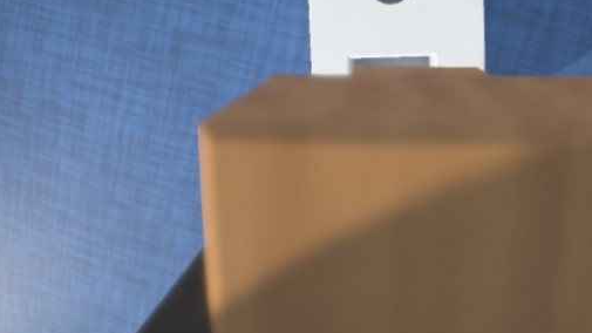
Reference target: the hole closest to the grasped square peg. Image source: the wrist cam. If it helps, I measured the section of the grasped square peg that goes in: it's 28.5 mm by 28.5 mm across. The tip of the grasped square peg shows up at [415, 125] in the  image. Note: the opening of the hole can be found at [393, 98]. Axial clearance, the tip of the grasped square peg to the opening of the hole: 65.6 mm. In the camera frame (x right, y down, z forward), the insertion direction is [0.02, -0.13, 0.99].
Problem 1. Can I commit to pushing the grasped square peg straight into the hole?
Not yet. Swing the grasped square peg's back end 2.0 deg toward the bottom of the picture, pivoting on its tip. Twist it 2.3 deg anticlockwise, as seen from its back end. Move the grasped square peg 3.5 mm to the left and 5.7 mm toward the bottom of the picture. Then slide it straight in.
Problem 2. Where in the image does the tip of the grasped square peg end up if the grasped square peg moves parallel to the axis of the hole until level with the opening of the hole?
[403, 82]
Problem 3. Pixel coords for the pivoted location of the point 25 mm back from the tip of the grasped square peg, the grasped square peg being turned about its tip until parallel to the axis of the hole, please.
[422, 154]
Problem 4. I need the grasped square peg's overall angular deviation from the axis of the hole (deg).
2.0 deg
